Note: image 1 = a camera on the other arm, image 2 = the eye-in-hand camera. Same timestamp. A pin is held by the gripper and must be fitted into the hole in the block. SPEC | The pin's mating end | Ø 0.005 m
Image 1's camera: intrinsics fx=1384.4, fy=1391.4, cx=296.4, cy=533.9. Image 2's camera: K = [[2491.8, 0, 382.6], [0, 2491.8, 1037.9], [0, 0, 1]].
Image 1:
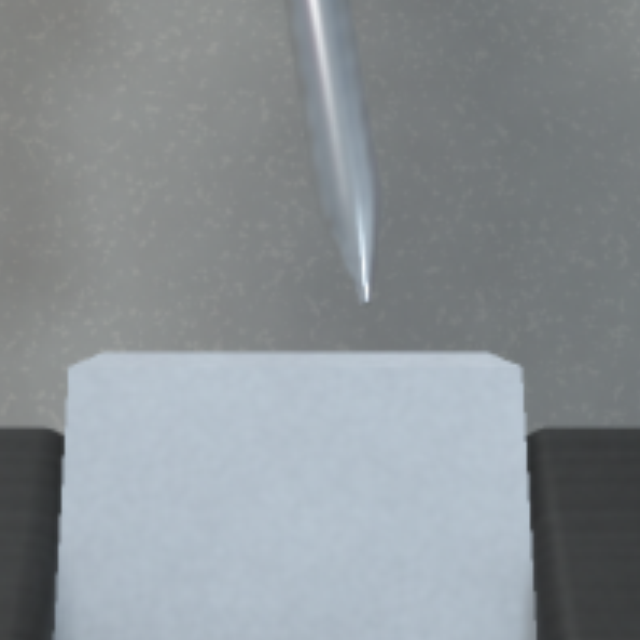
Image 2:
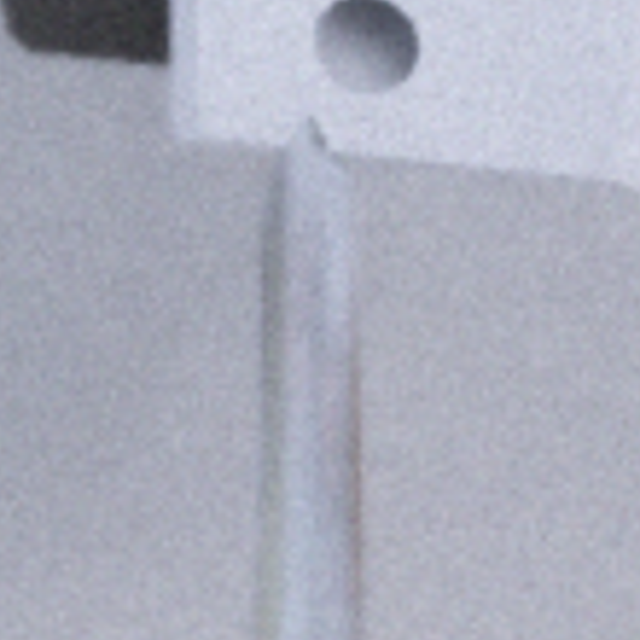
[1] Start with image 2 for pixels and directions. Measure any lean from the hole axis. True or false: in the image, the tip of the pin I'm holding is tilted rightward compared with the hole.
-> False
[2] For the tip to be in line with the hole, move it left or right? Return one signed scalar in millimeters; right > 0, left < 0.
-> 2.2
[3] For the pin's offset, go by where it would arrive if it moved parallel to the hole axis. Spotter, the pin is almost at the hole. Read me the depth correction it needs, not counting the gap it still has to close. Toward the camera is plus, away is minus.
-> +0.8 mm
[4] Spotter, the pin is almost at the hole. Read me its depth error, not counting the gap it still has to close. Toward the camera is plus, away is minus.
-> -0.8 mm
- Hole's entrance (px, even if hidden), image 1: [334, 399]
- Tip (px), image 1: [365, 305]
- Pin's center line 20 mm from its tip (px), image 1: [327, 61]
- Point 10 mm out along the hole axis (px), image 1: [333, 267]
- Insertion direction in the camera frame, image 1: [0.00, 0.95, -0.31]
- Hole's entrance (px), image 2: [366, 45]
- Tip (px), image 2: [307, 121]
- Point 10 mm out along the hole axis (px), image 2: [344, 147]
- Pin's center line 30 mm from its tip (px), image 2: [308, 487]
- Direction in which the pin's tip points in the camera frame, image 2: [-0.02, -0.79, 0.62]
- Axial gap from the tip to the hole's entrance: 7.3 mm
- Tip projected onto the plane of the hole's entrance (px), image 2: [324, 47]
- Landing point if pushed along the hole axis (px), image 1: [367, 402]
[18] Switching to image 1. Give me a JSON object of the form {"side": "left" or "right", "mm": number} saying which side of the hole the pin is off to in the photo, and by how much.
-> {"side": "right", "mm": 2.3}
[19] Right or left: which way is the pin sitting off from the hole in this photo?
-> right
